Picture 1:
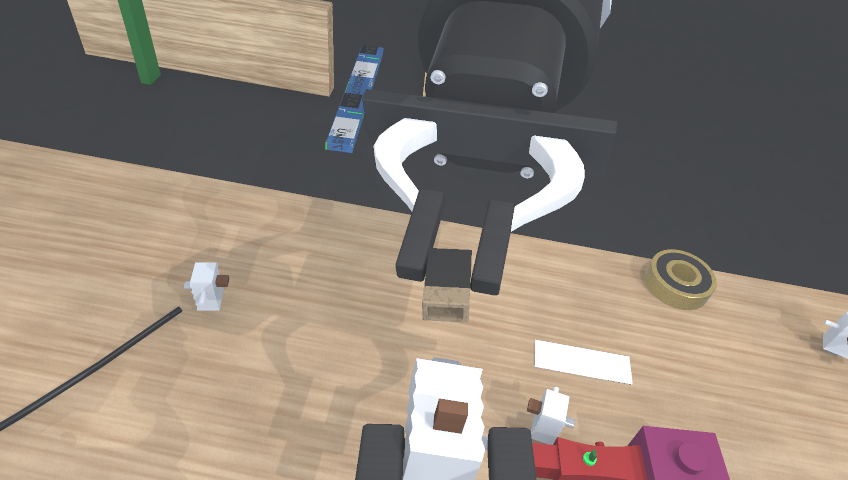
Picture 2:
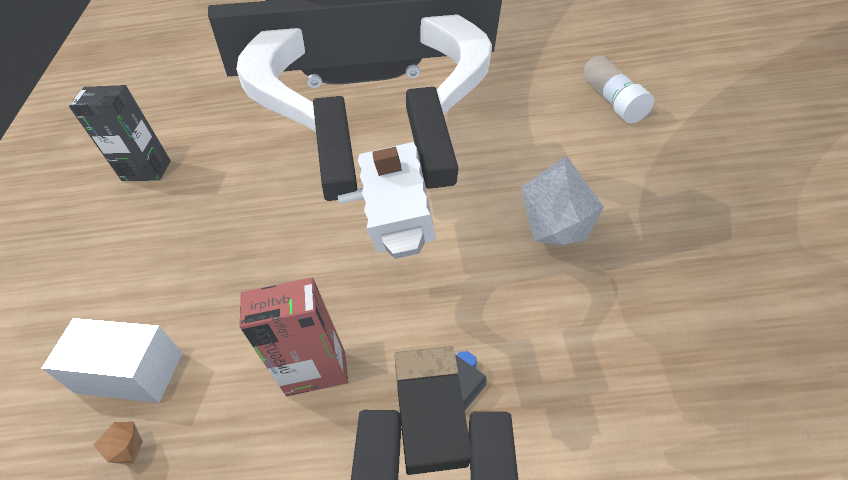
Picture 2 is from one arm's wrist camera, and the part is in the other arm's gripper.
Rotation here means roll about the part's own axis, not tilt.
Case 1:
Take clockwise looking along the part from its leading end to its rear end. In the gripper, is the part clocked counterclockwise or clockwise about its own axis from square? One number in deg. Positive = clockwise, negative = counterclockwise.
-11
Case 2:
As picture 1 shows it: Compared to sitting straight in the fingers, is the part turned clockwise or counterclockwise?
Clockwise
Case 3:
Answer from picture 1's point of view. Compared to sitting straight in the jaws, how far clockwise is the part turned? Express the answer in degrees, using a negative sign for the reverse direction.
+11
